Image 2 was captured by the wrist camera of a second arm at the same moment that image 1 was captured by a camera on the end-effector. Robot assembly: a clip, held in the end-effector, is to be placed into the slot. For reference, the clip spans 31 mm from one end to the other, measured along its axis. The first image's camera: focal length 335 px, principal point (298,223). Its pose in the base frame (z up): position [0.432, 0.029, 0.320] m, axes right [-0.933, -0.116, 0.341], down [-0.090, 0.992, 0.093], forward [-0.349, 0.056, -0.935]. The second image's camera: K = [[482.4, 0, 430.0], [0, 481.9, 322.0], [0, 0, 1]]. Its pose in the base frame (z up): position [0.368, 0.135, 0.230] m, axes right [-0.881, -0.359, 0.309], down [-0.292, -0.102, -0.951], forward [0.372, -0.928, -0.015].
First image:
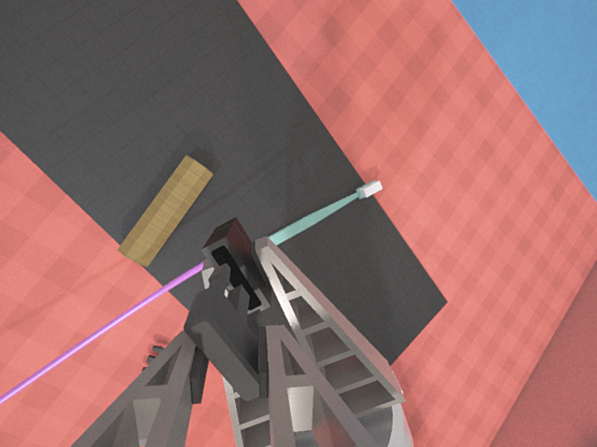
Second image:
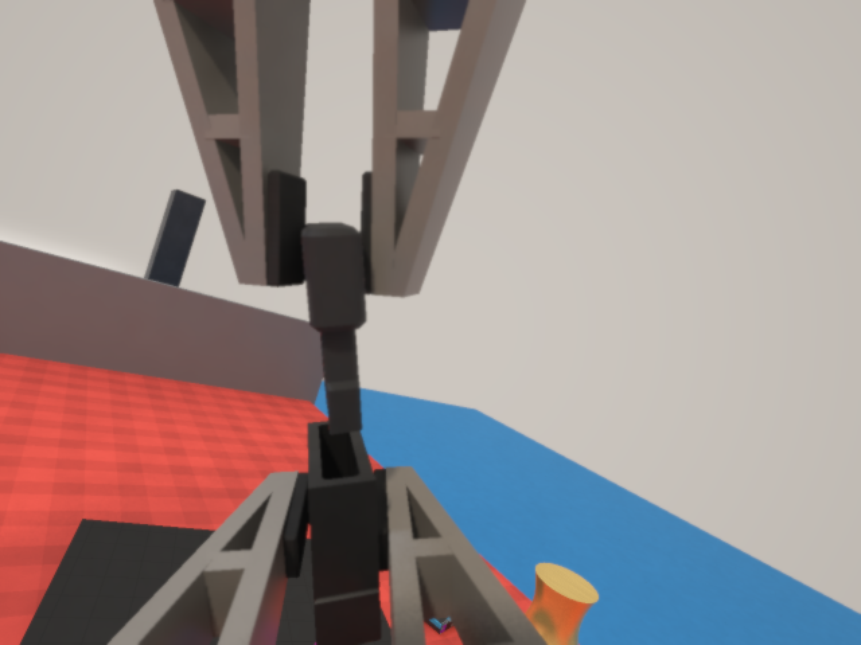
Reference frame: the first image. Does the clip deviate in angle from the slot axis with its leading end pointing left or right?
left

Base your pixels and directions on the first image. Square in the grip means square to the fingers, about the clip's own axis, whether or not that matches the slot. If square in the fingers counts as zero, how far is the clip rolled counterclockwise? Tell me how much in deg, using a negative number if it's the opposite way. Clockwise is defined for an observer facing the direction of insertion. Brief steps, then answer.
Across its leading end, its midline runs from (232,295) to (245,289)
Square in the fingers, that would run from (231,292) to (246,292)
So it's rolled about 30° counterclockwise
So: +30

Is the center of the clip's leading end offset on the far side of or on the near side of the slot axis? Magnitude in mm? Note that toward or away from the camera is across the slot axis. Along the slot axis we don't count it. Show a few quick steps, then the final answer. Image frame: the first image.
The first image: leading end at (239,292), slot at (237,279)
The second image: leading end at (341,403), slot at (336,446)
Let g be the gap along the axis, d the offset away from the first image's camera, and s the offset to the right in the first image
s ≈ 1.9 mm
In the first image it looks 4.2 mm out along the axis: 0.45 g + 0.89 d - 0.02 s = 4.2
In the second image it looks 7.3 mm out along the axis: 0.94 g - 0.26 d - 0.24 s = 7.3
Solving: g = 8.4 mm, d = 0.5 mm
So: 0.5 mm to the far side

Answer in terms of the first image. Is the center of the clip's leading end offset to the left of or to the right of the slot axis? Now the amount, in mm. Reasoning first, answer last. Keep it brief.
Leading end at (239,292), slot at (237,279)
Gap along the axis ≈ 8.4 mm
Pushed straight in, it lands at (242,281)
Its miss has a component of 5.4 px right
Scale that way ≈ 2.8 px/mm
Offset = 5.4 / 2.8 = 1.9 mm
So: 1.9 mm right

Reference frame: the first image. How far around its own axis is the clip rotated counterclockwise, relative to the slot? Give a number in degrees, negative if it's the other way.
0

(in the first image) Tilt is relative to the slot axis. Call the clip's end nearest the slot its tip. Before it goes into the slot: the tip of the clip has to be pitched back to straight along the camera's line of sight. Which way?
Away from the lens

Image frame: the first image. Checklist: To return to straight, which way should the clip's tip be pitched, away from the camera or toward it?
The tip should be pitched 6° away from the camera.
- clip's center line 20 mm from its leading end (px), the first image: (232,333)
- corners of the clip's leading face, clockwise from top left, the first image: (213,269), (226,262), (263,314), (250,320)
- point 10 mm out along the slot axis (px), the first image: (233,292)
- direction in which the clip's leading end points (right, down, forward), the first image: [-0.07, -0.39, 0.92]
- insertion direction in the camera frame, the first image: [-0.05, -0.28, 0.96]
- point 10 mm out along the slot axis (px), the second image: (334,392)
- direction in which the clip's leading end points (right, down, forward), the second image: [0.03, 0.97, 0.24]
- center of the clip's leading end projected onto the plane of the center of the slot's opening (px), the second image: (343,449)
